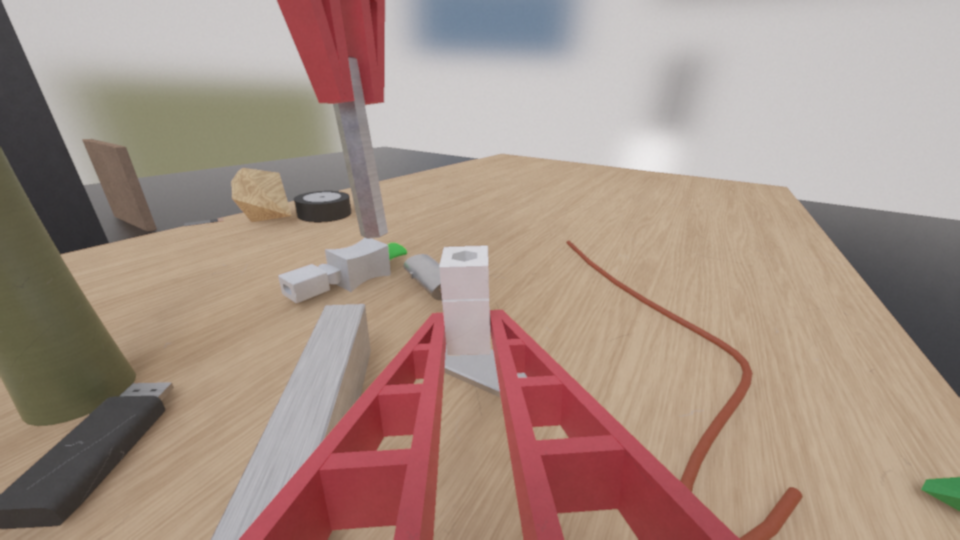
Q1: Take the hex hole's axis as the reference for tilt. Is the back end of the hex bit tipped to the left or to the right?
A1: left
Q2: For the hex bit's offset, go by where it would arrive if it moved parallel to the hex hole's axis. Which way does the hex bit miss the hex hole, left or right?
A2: left
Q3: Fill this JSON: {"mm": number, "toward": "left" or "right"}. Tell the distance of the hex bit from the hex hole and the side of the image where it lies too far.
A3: {"mm": 19.2, "toward": "left"}
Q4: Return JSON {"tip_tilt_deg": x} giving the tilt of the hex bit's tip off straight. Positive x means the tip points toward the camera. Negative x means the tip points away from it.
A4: {"tip_tilt_deg": 4}
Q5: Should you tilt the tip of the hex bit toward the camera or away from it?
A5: away
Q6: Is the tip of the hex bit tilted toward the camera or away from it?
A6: toward
